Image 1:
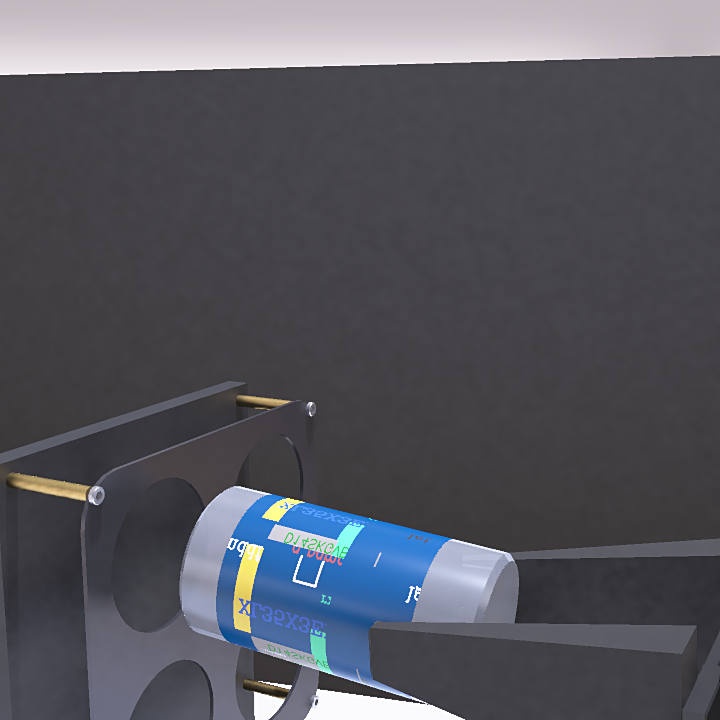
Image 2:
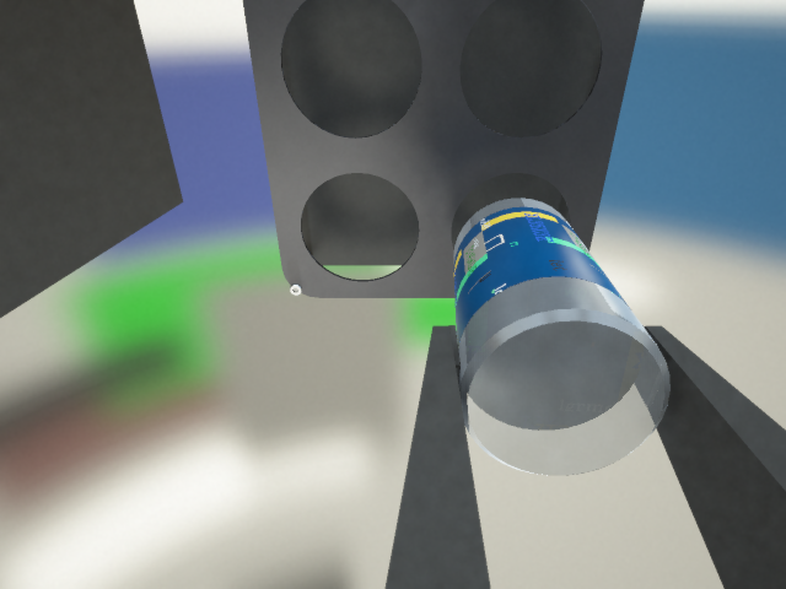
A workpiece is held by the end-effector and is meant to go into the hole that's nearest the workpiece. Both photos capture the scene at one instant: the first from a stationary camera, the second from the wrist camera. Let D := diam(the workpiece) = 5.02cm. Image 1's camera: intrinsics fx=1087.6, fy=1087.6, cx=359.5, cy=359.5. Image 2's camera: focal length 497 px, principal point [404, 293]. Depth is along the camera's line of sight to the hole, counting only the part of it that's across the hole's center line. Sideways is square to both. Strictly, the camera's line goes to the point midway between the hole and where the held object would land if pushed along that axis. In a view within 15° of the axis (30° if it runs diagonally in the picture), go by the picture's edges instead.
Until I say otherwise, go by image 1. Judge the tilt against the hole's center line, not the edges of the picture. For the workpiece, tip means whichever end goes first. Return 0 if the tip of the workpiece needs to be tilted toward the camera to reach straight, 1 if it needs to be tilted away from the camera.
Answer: 1

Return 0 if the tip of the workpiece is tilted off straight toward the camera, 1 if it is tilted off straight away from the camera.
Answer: 0

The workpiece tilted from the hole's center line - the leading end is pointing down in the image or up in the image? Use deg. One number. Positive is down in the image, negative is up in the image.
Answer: -4
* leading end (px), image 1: [217, 557]
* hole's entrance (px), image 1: [162, 554]
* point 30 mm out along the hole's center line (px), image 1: [235, 569]
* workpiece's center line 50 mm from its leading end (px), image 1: [351, 595]
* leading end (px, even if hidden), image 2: [513, 255]
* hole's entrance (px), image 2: [510, 230]
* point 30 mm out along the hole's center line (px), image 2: [523, 261]
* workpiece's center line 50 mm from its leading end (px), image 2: [532, 311]
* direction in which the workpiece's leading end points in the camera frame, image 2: [0.07, -0.43, 0.90]
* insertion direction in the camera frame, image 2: [0.00, -0.53, 0.85]
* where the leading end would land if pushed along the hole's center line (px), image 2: [504, 234]
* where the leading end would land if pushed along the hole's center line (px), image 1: [166, 547]

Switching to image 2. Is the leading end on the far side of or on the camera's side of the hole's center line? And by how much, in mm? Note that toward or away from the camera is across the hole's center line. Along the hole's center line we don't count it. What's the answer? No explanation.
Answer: far side, 0.5 mm
